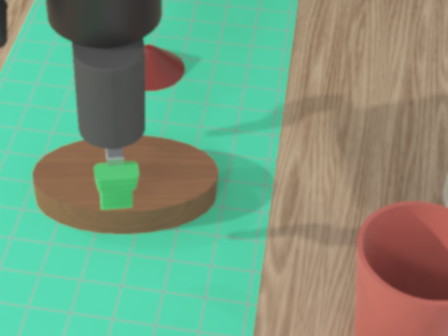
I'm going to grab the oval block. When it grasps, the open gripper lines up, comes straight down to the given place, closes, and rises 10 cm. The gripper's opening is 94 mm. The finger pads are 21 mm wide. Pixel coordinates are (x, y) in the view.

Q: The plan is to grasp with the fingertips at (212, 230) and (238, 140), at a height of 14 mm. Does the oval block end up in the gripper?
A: No
